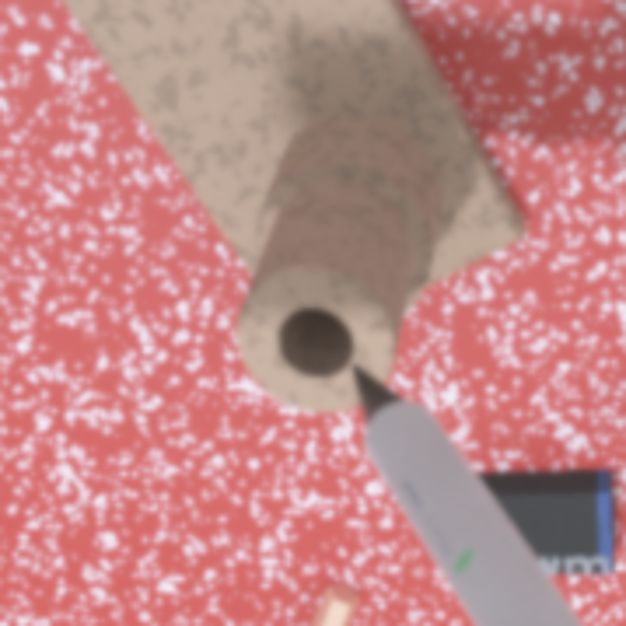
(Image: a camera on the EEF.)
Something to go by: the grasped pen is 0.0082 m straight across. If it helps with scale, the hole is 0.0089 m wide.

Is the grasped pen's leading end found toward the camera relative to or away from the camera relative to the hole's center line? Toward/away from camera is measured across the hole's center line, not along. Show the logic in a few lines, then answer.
Leading end at (355, 367), hole at (316, 343)
Gap along the axis ≈ 8.5 mm
Pushed straight in, it lands at (364, 332)
Its miss has a component of 25.0 px toward the camera
Scale that way ≈ 7.88 px/mm
Offset = 25.0 / 7.88 = 3.2 mm
So: toward
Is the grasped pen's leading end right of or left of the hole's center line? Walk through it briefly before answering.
Leading end at (355, 367), hole at (316, 343)
Gap along the axis ≈ 8.5 mm
Pushed straight in, it lands at (364, 332)
Its miss has a component of 43.5 px right
Scale that way ≈ 8.92 px/mm
Offset = 43.5 / 8.92 = 4.9 mm
So: right
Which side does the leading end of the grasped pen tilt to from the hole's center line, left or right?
left
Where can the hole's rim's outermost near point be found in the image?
(325, 309)
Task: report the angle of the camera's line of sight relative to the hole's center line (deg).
28°
